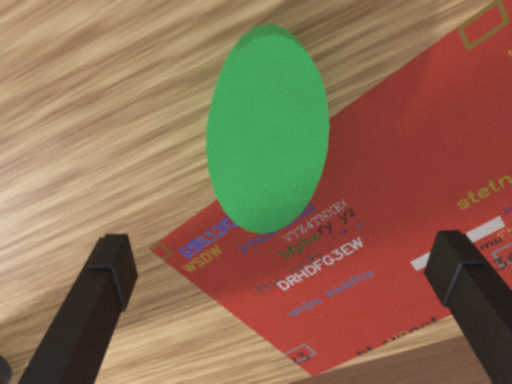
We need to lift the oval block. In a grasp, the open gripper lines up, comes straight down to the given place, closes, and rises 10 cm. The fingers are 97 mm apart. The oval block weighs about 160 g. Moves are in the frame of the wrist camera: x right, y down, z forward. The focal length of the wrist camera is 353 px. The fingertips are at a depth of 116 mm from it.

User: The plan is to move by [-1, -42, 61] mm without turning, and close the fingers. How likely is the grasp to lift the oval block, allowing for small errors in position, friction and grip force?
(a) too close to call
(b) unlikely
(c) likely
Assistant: a

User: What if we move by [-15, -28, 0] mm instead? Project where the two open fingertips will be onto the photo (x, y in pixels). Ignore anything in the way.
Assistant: [88, 169] and [384, 166]

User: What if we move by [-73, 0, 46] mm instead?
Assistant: [9, 237] and [221, 235]

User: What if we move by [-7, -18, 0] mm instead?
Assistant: [113, 199] and [408, 196]

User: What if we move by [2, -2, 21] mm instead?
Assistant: [158, 241] and [408, 238]

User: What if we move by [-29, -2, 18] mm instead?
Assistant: [73, 242] and [329, 240]

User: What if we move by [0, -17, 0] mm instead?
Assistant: [134, 202] and [429, 199]
